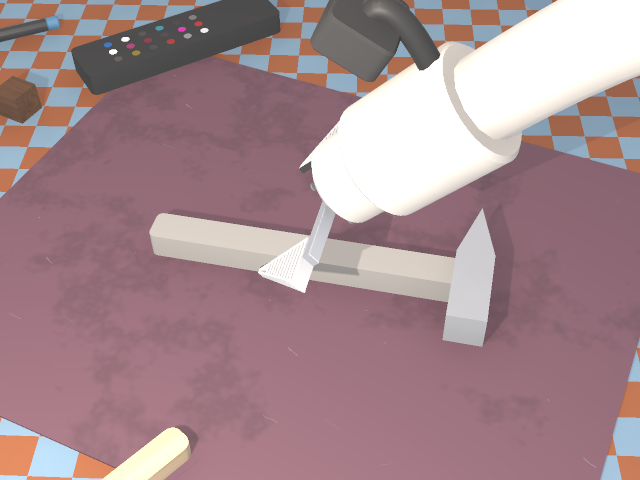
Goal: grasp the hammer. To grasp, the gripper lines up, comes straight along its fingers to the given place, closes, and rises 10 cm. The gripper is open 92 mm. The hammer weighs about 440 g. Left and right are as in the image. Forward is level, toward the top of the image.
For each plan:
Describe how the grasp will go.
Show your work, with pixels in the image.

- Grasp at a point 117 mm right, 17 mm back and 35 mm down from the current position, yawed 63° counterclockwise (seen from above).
Open fingertips: (404, 239) and (518, 305)
Their height above the table: 9 mm
Way in: clear.
The fingers overlap it by 25 mm from their tips.
Width at the pads: 33 mm
Once gripped, the pads press on it about 5° from head-on.
Weight: about 440 g
Center of mass: (449, 280)
The pads can hold that.
Answer: It's held firmly, and lifts cleanly.
